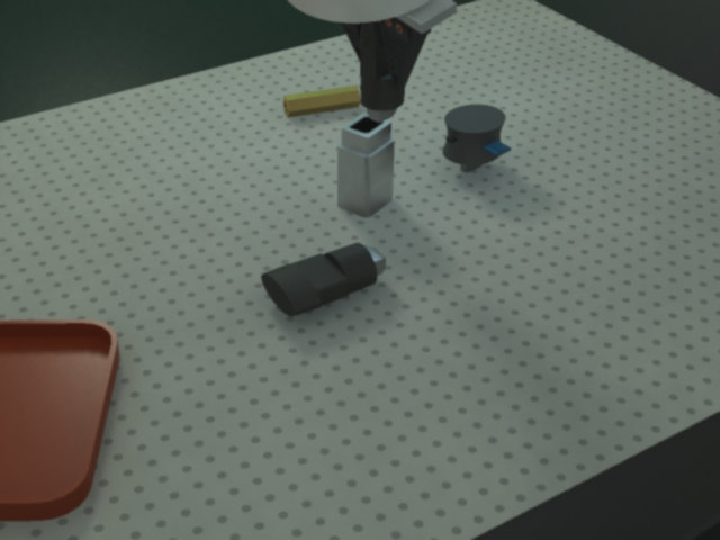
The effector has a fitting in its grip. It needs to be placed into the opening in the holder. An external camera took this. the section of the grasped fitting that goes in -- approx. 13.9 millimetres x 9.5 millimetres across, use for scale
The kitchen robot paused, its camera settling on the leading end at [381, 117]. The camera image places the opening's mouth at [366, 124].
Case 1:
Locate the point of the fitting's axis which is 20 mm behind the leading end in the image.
[383, 82]

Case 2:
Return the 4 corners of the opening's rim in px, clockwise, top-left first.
[349, 127], [366, 116], [383, 122], [366, 133]

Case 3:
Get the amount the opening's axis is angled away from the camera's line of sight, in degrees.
61

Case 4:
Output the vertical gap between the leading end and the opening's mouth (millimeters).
10.6

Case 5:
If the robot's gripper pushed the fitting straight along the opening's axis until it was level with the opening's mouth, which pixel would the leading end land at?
[381, 135]

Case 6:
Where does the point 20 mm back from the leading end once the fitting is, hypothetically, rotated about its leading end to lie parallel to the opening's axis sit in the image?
[382, 82]

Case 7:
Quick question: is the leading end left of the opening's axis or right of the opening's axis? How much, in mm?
7.9 mm right

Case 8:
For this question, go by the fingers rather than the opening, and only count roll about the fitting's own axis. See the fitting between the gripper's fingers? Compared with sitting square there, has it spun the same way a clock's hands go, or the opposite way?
It has spun the opposite way to a clock's hands, by 10°.

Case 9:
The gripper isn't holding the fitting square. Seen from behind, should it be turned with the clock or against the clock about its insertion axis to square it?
It should be turned with the clock.

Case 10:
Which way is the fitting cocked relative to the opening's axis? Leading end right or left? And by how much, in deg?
1° left

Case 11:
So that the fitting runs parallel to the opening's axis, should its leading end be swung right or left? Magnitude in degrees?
1° right

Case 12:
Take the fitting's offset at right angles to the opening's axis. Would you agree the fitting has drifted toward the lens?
Yes

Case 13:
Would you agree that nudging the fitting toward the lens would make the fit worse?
Yes
